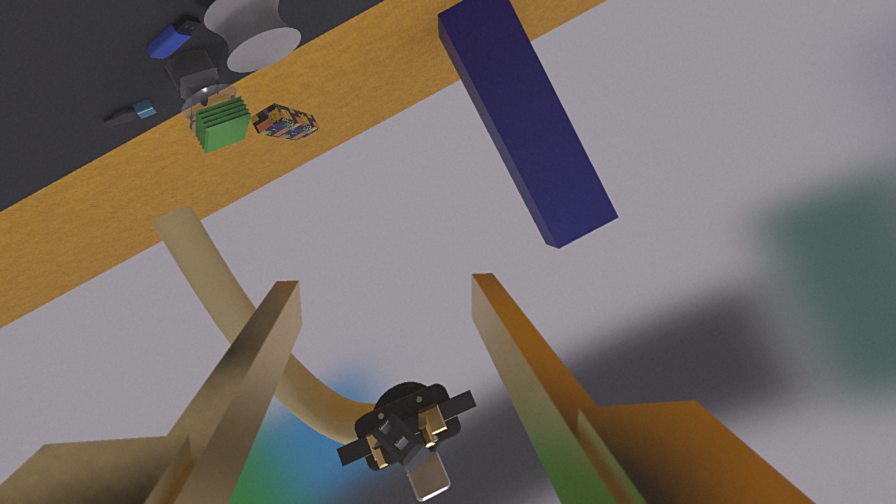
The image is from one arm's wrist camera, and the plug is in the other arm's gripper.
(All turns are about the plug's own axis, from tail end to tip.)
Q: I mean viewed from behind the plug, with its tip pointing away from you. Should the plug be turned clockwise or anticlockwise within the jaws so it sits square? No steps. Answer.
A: anticlockwise

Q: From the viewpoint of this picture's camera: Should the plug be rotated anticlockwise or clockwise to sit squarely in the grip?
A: clockwise
